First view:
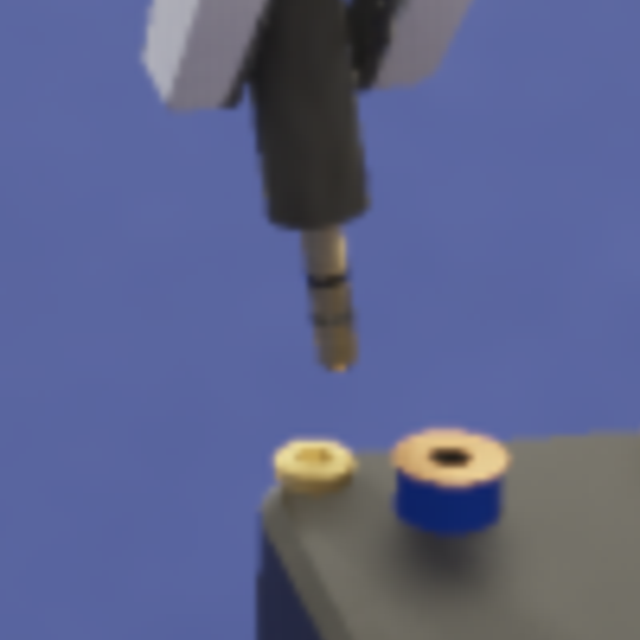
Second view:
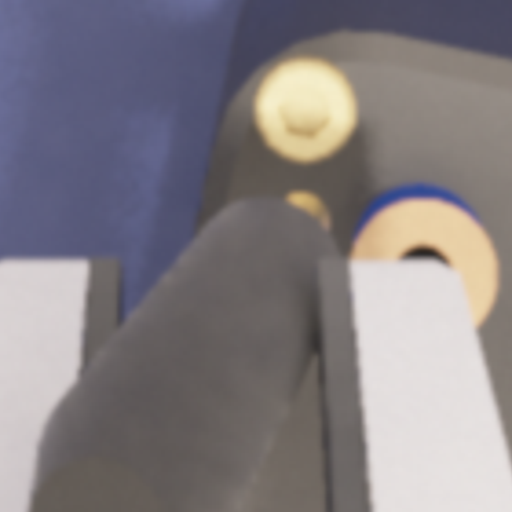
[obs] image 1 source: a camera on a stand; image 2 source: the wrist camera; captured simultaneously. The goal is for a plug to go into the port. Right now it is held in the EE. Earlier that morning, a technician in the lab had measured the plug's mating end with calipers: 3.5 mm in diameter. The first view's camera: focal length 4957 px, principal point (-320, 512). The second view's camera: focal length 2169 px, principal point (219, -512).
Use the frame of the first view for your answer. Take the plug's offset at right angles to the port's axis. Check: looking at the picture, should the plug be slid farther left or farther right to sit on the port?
Farther right
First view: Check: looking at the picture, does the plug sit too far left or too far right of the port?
Too far left
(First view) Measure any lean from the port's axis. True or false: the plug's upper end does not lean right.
true
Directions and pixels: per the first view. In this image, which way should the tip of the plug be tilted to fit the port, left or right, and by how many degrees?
Left, 9 degrees
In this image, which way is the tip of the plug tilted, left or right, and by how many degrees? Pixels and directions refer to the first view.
Right, 9 degrees
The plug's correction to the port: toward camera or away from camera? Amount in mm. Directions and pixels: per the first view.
Toward camera, 1.3 mm.
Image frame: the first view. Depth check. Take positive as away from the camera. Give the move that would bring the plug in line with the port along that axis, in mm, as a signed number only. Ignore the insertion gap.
-1.3
